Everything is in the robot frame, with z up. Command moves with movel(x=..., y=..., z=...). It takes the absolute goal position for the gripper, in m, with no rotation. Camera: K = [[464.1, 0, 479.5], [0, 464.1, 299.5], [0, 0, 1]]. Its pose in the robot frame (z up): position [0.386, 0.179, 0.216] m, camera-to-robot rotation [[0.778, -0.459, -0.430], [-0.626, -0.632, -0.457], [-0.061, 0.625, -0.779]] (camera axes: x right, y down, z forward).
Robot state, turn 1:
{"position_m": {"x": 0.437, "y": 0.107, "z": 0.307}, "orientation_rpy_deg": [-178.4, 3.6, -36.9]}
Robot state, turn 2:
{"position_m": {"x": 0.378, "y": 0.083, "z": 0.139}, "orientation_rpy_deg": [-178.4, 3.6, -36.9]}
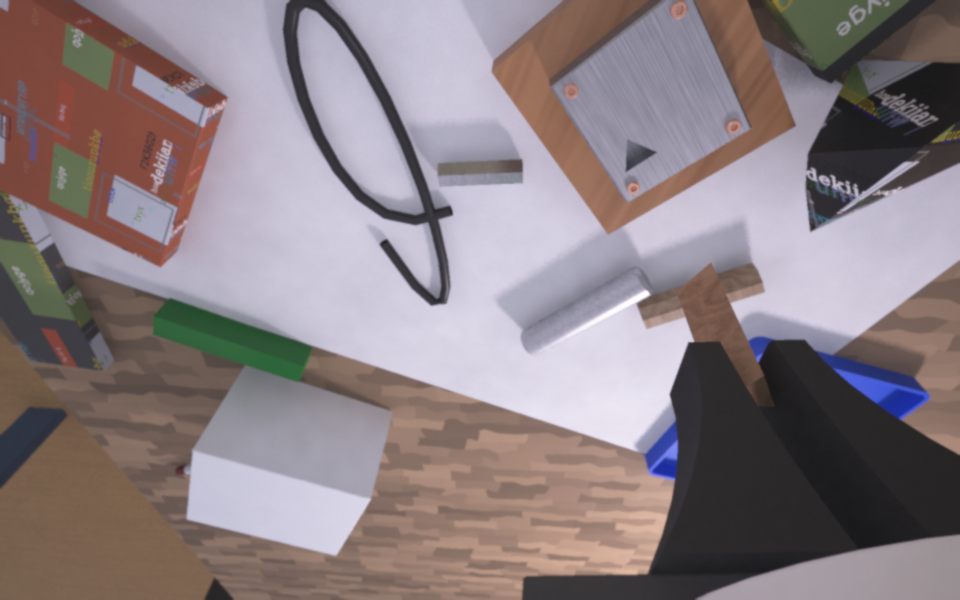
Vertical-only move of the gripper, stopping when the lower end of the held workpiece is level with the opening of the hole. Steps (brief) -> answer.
Now at {"x": 0.378, "y": 0.083, "z": 0.139}
Move by {"x": 0.000, "y": 0.000, "z": -0.080}
x: 0.378 + 0.000 = 0.378
y: 0.083 + 0.000 = 0.083
z: 0.139 - 0.080 = 0.059
Answer: movel(x=0.378, y=0.083, z=0.059)
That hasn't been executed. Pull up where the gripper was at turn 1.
{"x": 0.437, "y": 0.107, "z": 0.307}
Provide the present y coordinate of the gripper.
0.083 m
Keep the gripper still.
movel(x=0.378, y=0.083, z=0.139)
